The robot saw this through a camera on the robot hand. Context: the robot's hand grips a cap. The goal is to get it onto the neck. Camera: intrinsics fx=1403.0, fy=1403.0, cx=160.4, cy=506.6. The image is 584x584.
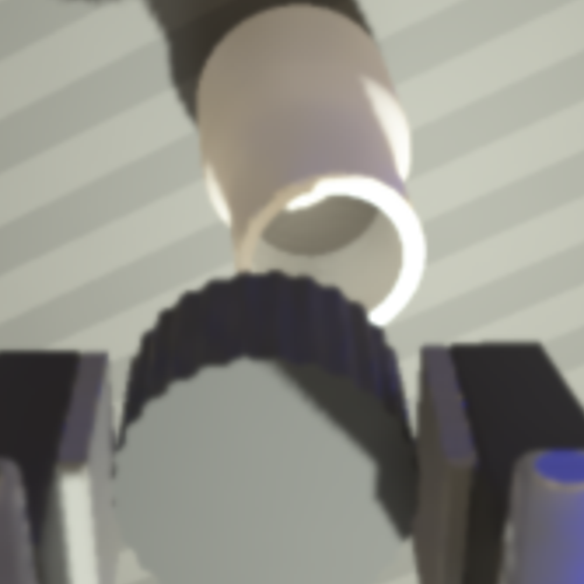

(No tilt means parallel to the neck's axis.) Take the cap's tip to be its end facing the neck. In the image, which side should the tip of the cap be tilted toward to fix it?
Left
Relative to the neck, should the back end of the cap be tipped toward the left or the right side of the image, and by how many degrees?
Toward the right side, 3 degrees
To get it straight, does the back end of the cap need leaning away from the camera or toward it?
Away from the camera
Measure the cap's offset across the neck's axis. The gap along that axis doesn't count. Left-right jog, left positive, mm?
-9 mm
